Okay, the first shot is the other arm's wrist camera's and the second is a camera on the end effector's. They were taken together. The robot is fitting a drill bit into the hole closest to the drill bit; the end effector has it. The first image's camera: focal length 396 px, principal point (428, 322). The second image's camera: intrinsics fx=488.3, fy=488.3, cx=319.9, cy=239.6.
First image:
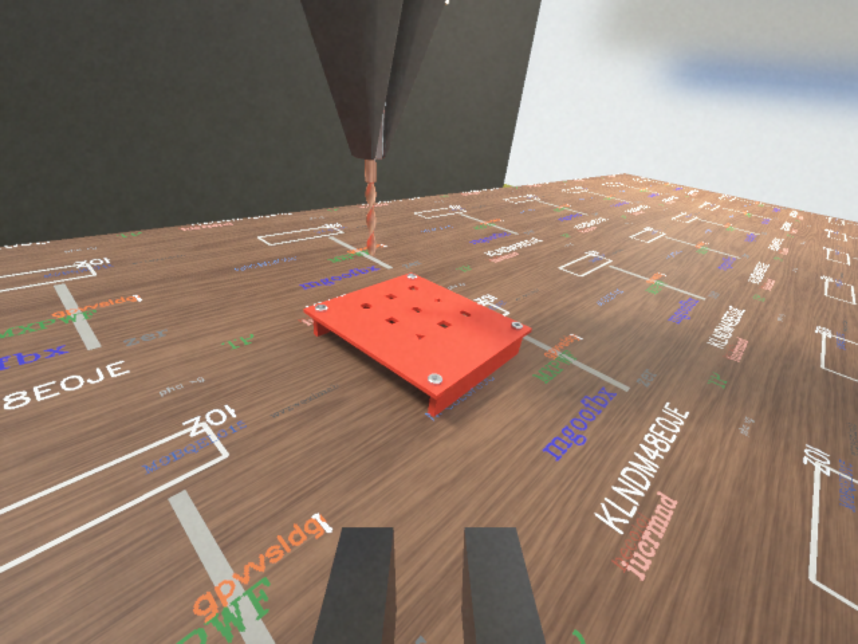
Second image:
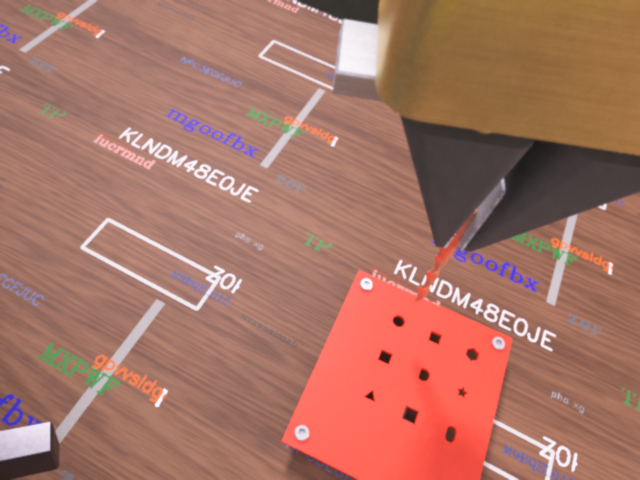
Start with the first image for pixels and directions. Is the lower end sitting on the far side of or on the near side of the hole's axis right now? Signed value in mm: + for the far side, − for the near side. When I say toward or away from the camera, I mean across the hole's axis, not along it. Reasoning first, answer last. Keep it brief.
The first image: lower end at (371, 254), hole at (366, 306)
The second image: lower end at (418, 298), hole at (398, 321)
Let g be the gap along the axis, d the offset away from the first image's camera, and s the offset to the right in the first image
s ≈ 1.3 mm
In the first image it looks 23.0 mm out along the axis: 0.88 g + 0.47 d = 23.0
In the second image it looks 11.3 mm out along the axis: 0.45 g + 0.77 d - 0.46 s = 11.3
Solving: g = 26.0 mm, d = 0.3 mm
Answer: 0.3
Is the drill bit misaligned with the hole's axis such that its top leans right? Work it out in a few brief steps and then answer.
Lower end at (371, 254)
30 mm back along its center line: (370, 183)
If it were straight, that would be at (374, 184)
The difference has a component of 4.4 px left
At about 2.5 px/mm, that's 4.4 / 2.5 = 1.8 mm
Its top leans asin(1.8 / 30) = 3° that way, so its lower end points right
Answer: No
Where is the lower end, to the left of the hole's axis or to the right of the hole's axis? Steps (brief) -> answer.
Lower end at (371, 254), hole at (366, 306)
Gap along the axis ≈ 26.0 mm
Pushed straight in, it lands at (369, 306)
Its miss has a component of 2.8 px right
Scale that way ≈ 2.13 px/mm
Offset = 2.8 / 2.13 = 1.3 mm
Answer: Right
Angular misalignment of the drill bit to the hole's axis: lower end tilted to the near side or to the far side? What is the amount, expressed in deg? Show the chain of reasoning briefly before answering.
If it were straight, the drill bit would be seen about 69° from end-on
It's seen about 70° from end-on
Its top leans 70 - 69 = 1° to the far side, so its lower end points to the near side
Answer: 1 degree to the near side
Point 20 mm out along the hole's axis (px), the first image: (367, 266)
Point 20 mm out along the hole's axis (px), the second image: (411, 301)
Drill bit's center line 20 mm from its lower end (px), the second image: (434, 271)
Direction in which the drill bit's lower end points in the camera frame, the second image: [-0.11, 0.56, 0.82]
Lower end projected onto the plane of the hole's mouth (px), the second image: (400, 323)
